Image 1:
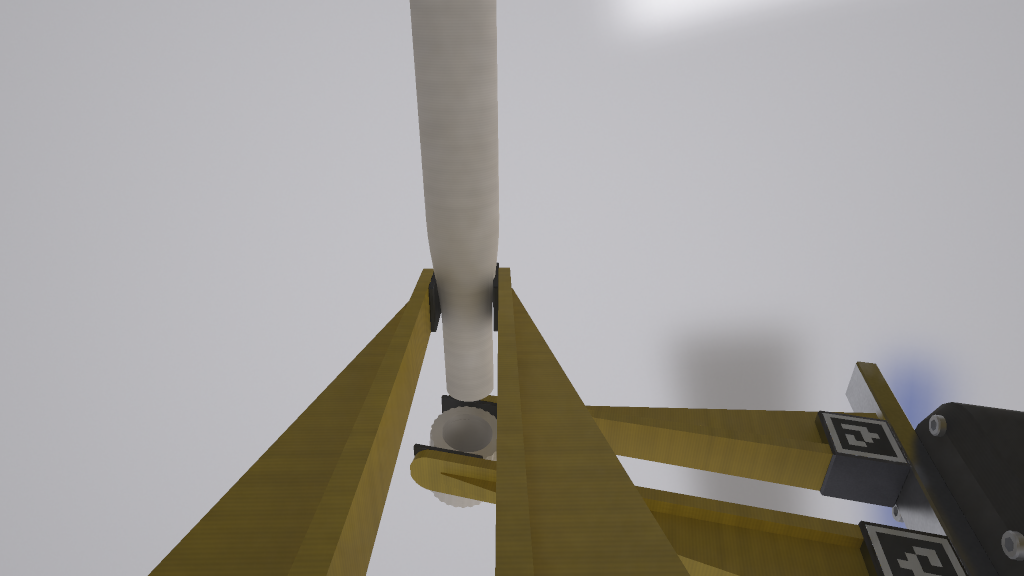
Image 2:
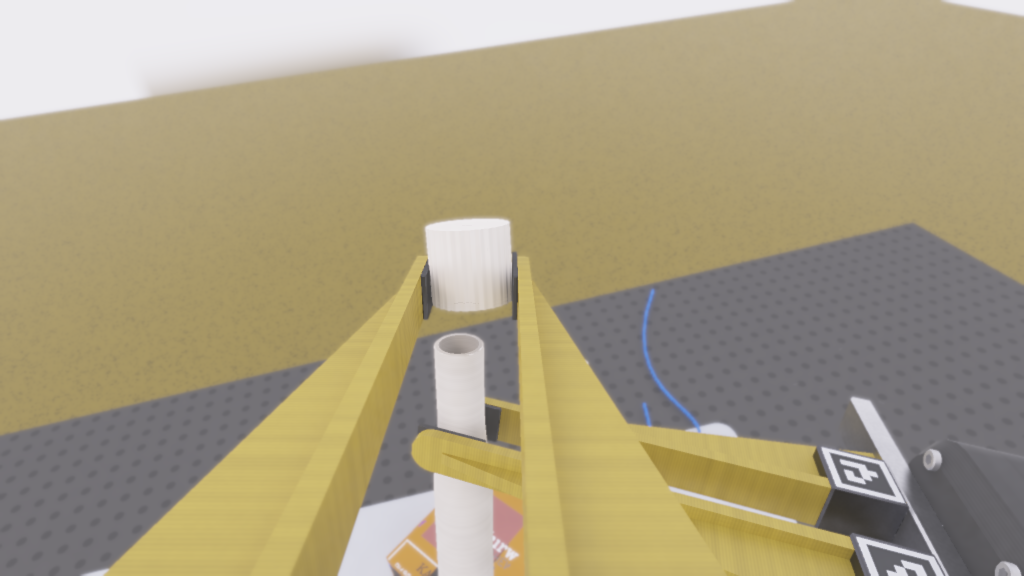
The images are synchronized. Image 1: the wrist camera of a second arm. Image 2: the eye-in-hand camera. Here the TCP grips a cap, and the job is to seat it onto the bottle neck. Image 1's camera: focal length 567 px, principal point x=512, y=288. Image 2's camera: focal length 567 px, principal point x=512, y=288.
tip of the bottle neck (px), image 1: x=470, y=387
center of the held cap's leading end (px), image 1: x=467, y=432
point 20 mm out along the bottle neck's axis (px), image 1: x=472, y=447
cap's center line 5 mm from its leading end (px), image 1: x=465, y=445
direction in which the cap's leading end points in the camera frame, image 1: [0.12, -0.84, -0.53]
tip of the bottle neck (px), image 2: x=458, y=344
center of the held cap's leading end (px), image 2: x=473, y=299
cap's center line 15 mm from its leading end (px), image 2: x=468, y=236
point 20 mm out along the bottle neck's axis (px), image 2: x=456, y=266
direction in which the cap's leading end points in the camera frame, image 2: [0.05, 0.97, 0.24]
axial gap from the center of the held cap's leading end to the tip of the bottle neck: 1.2 cm
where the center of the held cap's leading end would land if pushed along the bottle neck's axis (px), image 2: x=474, y=344
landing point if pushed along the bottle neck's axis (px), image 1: x=465, y=396
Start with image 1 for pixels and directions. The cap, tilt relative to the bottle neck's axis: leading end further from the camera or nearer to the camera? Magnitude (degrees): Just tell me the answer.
nearer, 6°
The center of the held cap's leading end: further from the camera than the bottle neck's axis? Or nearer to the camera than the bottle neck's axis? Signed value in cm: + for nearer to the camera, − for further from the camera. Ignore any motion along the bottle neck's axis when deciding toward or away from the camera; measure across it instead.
0.3
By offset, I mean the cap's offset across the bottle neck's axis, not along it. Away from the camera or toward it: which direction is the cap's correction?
Away from the camera.
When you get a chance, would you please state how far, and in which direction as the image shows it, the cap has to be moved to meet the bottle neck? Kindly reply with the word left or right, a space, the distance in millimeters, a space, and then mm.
right 1 mm
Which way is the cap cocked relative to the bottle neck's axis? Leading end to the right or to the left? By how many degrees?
right, 6°
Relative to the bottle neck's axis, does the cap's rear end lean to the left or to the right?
left
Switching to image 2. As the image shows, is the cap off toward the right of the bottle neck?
Yes
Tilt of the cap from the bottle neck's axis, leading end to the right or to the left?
right
